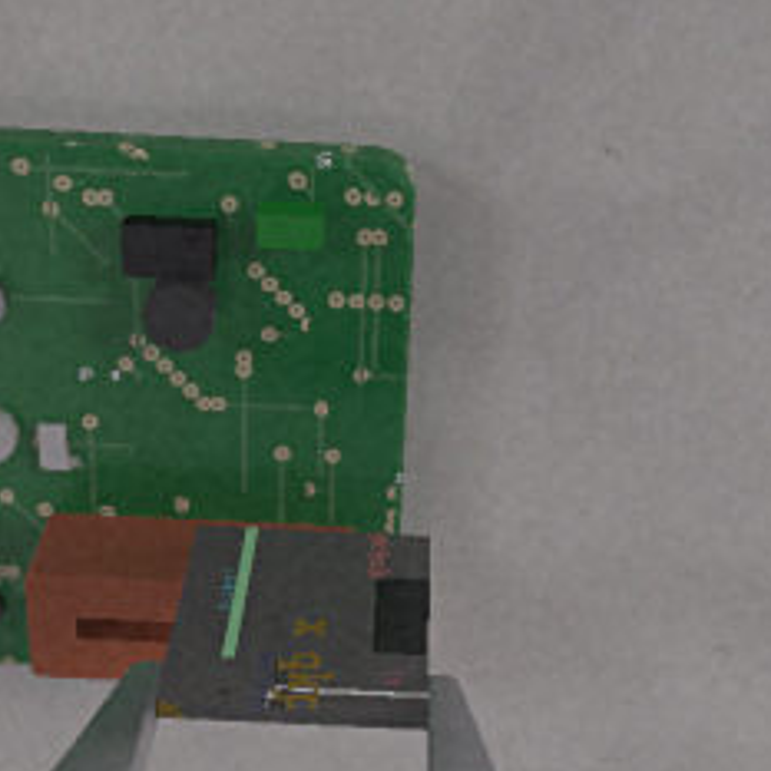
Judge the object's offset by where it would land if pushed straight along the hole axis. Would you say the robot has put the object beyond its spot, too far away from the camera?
No

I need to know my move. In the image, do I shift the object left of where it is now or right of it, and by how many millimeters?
Left of it, 11 mm

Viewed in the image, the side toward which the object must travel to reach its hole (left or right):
Left
